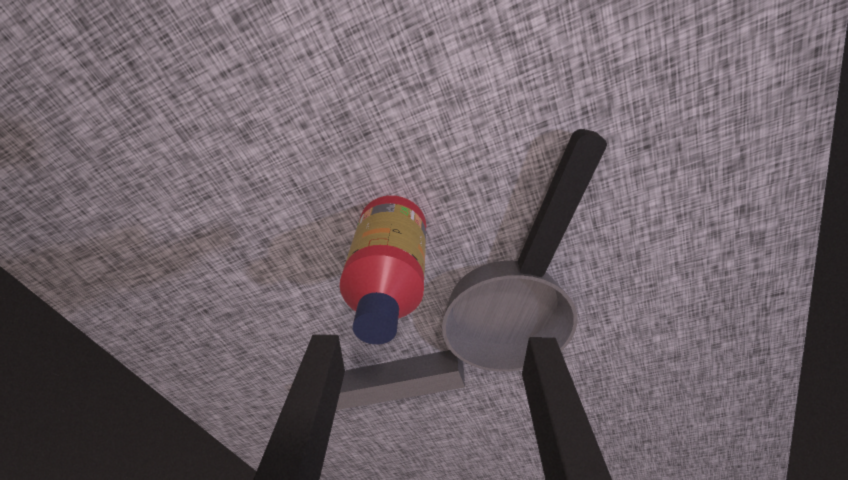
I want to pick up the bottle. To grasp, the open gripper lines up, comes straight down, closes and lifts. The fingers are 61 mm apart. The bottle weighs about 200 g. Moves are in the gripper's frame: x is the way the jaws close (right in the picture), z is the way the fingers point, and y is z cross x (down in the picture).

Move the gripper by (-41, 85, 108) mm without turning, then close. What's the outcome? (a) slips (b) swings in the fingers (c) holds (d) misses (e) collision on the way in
c
